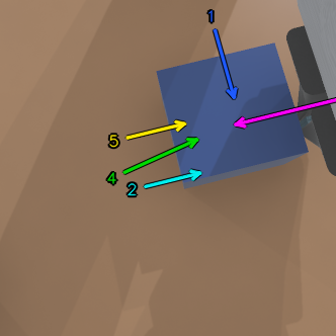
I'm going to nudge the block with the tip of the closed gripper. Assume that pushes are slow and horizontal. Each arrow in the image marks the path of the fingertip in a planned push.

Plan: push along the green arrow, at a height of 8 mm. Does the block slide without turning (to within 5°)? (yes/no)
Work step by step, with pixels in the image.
The push goes from (124, 172) to (196, 139).
In the image, it goes mostly right.
The center of mass is at (225, 121). Projected to the push's height, it's at (223, 128).
The push's line passes through the center of mass.
Pushing right, through the center of mass, slides it with almost no turn.
Answer: yes
